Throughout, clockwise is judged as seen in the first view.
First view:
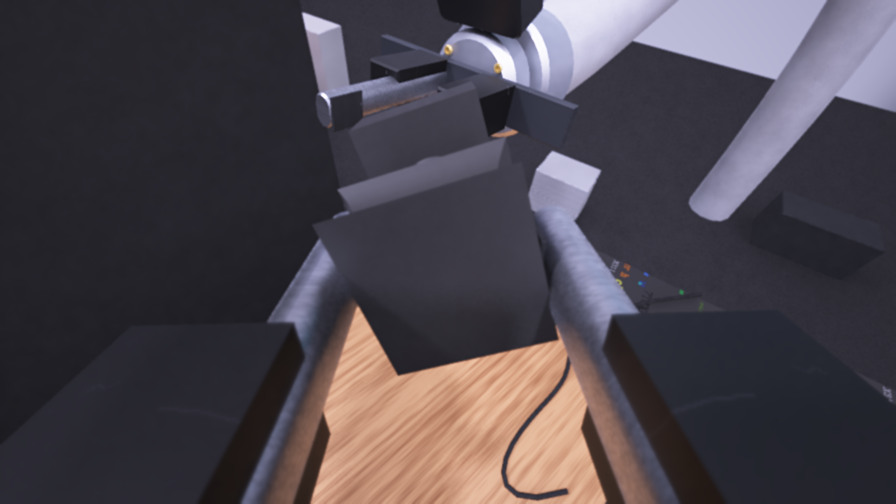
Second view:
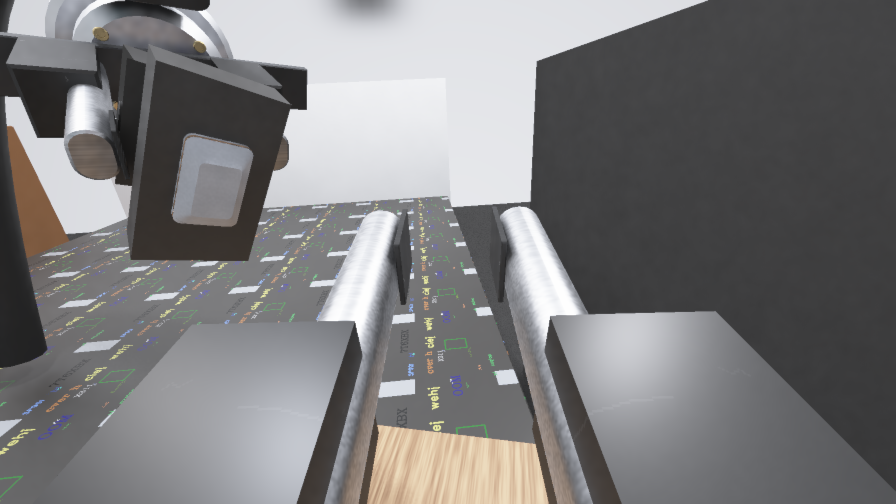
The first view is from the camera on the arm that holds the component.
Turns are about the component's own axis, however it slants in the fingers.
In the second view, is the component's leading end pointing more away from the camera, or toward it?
Toward

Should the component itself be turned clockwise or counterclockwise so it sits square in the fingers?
Clockwise

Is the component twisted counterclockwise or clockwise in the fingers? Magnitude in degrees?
Counterclockwise, 16°
